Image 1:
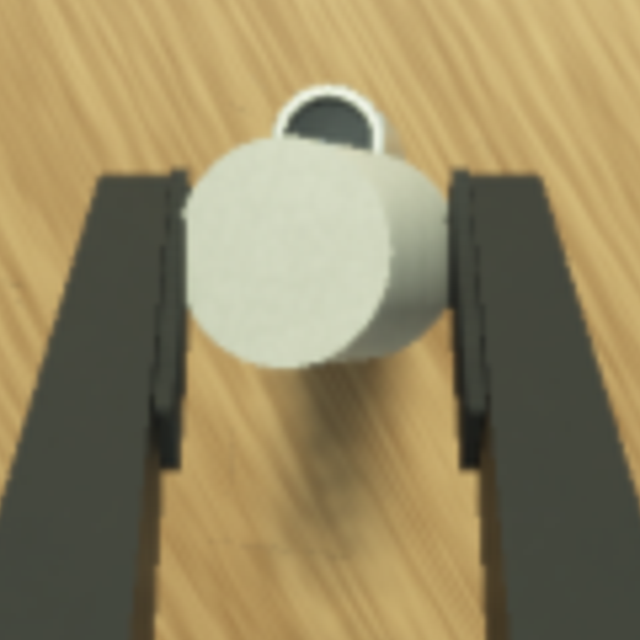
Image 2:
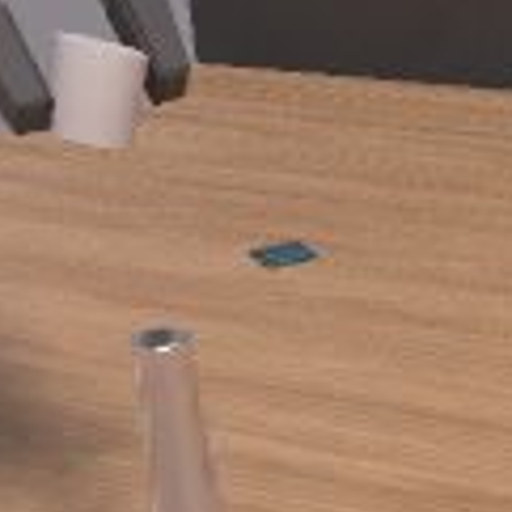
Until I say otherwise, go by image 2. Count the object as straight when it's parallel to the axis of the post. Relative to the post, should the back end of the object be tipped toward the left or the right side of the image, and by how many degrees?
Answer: Toward the left side, 19 degrees
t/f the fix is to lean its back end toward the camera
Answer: true
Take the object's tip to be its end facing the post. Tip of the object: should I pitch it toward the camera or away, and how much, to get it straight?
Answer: Away, 6°
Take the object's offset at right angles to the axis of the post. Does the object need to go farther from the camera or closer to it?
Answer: Closer to the camera, by 9.1 mm.
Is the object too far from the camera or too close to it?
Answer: Too far from the camera, by 9.1 mm.
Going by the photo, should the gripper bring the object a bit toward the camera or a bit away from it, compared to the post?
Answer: A bit toward the camera, 9.1 mm.
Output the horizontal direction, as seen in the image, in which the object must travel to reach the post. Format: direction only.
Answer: right
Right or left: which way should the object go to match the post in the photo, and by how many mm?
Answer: Right, 6.8 mm
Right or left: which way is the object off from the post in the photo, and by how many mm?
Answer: Left, 6.8 mm
